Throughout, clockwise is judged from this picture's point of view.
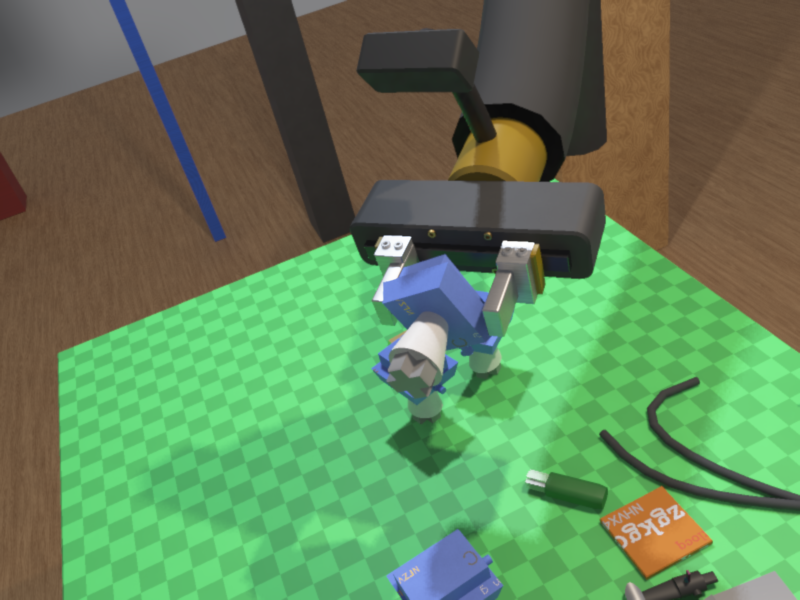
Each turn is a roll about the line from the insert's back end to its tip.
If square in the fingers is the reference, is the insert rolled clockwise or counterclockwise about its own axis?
counterclockwise

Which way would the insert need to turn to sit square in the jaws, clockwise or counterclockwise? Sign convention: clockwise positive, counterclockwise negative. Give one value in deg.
23.9

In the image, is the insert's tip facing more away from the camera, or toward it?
toward
